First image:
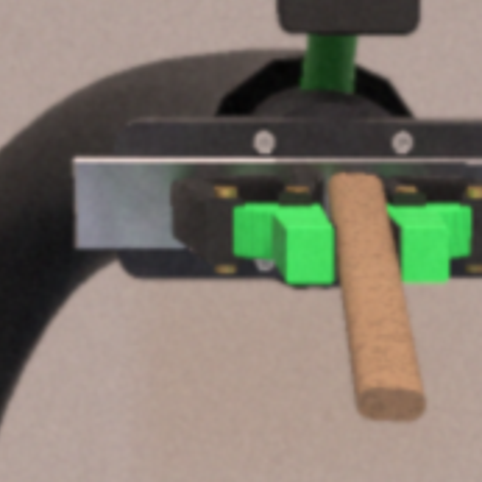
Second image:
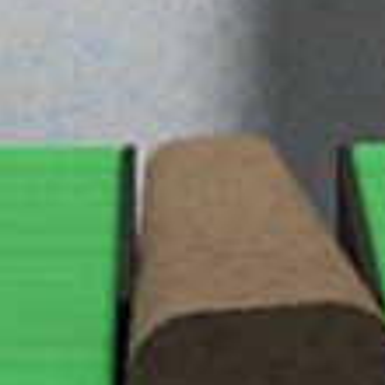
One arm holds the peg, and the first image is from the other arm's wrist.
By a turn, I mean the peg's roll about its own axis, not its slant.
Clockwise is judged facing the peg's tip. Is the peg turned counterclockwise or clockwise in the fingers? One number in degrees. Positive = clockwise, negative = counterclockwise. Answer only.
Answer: 4

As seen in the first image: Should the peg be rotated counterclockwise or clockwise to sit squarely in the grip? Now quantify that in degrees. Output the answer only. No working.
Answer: Counterclockwise, 4°
